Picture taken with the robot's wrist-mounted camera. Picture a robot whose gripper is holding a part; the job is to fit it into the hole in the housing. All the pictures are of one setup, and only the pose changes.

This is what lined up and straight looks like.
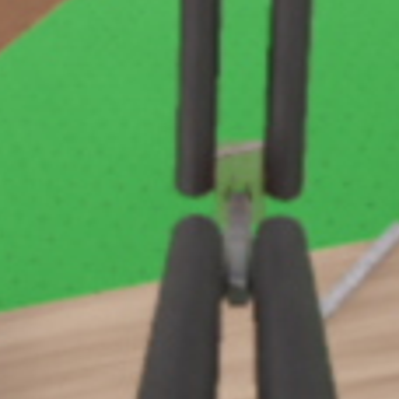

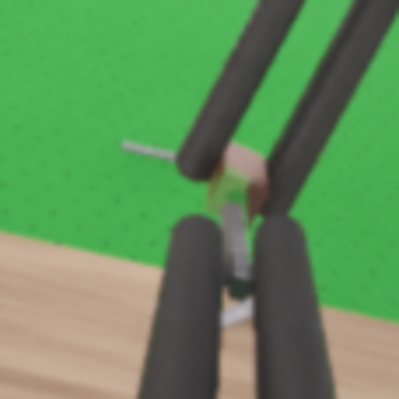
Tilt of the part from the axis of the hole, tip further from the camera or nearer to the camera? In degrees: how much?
further, 3°
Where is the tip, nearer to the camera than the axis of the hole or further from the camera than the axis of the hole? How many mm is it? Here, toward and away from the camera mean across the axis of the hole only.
0 mm
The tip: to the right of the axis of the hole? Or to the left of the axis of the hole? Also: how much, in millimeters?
left, 1 mm
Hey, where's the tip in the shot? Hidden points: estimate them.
(231, 213)
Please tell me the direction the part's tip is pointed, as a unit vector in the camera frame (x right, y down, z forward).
[-0.03, -0.12, 0.99]

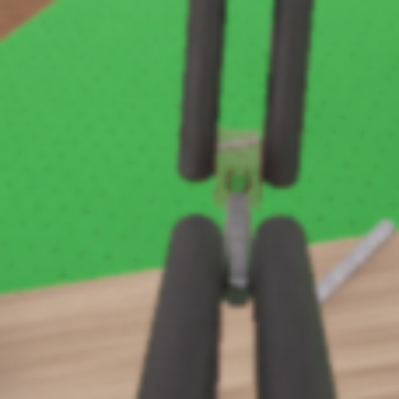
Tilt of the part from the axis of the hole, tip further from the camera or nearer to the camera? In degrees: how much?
0°
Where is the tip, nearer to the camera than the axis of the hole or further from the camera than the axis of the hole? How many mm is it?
0 mm
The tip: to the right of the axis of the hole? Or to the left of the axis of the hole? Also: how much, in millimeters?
0 mm
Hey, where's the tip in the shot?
(238, 202)
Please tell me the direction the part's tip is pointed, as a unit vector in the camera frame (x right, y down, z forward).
[0.01, -0.20, 0.98]

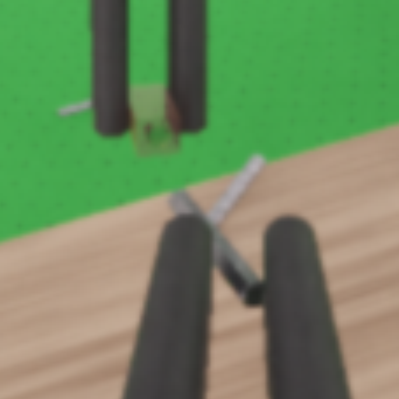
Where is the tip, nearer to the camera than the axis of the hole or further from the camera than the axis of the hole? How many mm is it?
further, 2 mm
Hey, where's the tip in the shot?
(178, 199)
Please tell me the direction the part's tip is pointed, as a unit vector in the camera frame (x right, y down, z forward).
[-0.36, -0.23, 0.91]

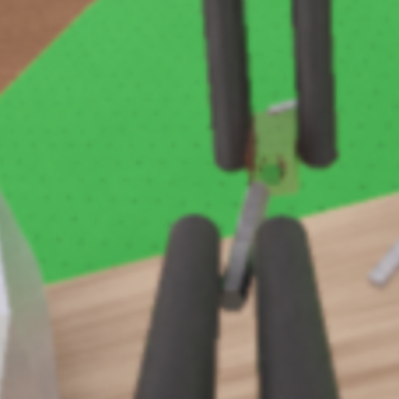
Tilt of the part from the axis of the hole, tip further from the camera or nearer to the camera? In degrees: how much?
nearer, 1°
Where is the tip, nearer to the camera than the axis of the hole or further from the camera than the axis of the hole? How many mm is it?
0 mm
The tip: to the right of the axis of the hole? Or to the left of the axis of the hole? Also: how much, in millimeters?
left, 2 mm
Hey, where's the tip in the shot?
(258, 192)
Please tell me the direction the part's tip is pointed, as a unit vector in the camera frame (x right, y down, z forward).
[0.13, -0.28, 0.95]
